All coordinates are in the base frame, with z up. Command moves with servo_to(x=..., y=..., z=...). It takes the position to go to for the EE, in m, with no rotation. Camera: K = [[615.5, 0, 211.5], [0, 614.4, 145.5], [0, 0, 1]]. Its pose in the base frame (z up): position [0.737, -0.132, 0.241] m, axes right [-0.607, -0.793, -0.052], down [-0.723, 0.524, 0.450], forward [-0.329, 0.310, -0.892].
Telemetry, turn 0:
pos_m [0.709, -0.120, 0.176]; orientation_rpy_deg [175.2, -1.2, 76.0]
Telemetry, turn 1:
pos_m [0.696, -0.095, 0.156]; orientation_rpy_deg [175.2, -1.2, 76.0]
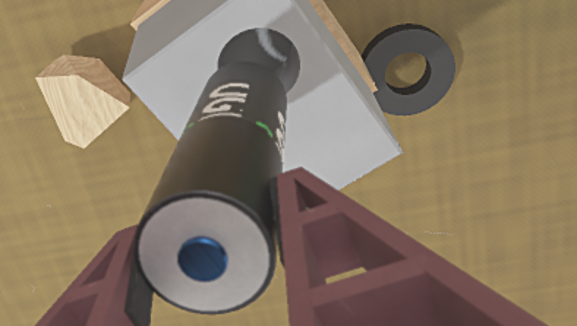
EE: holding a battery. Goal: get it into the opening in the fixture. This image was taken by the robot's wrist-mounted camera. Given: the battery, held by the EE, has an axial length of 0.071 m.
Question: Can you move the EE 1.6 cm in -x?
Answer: servo_to(x=0.680, y=-0.095, z=0.156)
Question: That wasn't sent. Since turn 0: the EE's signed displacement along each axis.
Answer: [-0.013, 0.025, -0.020]
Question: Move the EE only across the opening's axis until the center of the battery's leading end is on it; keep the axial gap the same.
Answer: servo_to(x=0.697, y=-0.101, z=0.156)
